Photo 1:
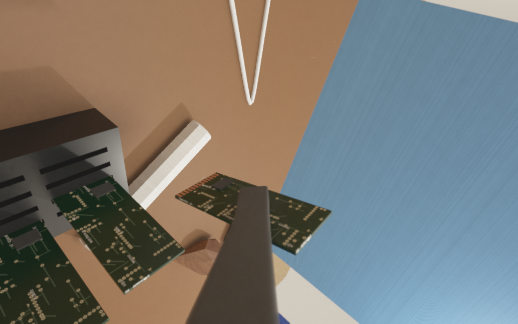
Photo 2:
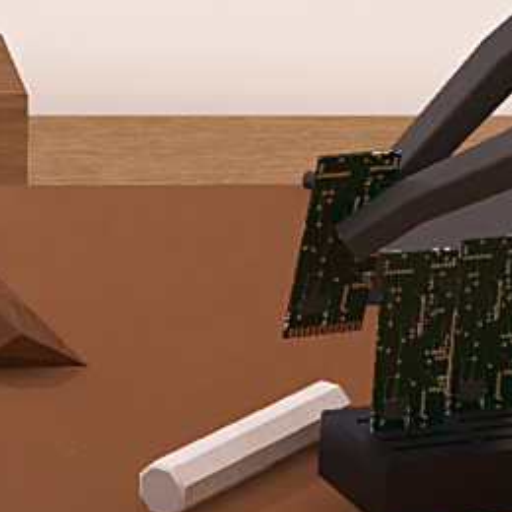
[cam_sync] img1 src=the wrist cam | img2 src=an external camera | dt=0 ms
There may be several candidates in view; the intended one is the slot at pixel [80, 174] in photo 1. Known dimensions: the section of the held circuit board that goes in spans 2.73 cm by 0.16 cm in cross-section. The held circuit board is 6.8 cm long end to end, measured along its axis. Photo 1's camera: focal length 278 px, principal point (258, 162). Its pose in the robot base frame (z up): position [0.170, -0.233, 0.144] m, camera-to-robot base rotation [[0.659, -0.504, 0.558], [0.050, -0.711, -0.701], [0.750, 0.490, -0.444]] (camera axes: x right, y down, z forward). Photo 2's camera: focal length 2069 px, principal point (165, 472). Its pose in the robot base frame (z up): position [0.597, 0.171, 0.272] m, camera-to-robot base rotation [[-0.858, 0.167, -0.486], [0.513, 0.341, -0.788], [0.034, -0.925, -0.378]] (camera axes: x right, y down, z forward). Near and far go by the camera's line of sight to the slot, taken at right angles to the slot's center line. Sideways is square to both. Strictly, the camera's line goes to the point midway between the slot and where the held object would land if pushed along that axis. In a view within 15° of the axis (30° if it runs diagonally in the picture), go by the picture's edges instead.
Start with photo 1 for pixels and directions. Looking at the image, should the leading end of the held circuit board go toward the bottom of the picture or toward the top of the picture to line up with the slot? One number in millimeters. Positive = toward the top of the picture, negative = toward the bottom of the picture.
-34

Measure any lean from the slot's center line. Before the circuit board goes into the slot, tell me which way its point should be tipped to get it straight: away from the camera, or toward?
Toward

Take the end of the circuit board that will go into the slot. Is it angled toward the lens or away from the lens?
Away from the lens

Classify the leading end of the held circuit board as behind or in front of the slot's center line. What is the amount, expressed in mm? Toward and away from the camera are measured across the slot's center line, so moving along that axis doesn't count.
18 mm behind

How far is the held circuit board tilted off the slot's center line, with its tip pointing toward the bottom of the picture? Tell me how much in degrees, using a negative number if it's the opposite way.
+10

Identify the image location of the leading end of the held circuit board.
(196, 184)

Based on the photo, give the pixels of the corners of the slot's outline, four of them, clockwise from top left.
(45, 185), (109, 161), (110, 165), (47, 190)

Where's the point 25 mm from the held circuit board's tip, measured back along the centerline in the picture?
(232, 198)

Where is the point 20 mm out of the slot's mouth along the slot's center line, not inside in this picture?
(101, 197)

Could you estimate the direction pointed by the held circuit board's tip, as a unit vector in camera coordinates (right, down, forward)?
[-0.78, -0.21, 0.60]

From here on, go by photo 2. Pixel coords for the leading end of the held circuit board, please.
(321, 333)

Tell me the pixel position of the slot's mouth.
(419, 435)

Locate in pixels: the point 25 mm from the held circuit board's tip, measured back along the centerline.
(335, 269)

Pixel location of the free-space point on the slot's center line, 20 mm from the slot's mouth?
(423, 379)

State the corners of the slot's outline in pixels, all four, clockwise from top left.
(378, 438), (454, 430), (459, 433), (382, 441)

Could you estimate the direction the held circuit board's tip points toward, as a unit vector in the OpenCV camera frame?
[-0.13, 0.76, 0.64]

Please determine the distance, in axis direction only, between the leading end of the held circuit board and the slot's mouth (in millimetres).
39

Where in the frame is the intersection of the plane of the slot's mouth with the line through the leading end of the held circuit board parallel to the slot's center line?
(314, 447)

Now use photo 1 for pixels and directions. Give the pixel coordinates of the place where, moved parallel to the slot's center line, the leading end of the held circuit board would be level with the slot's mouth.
(152, 148)
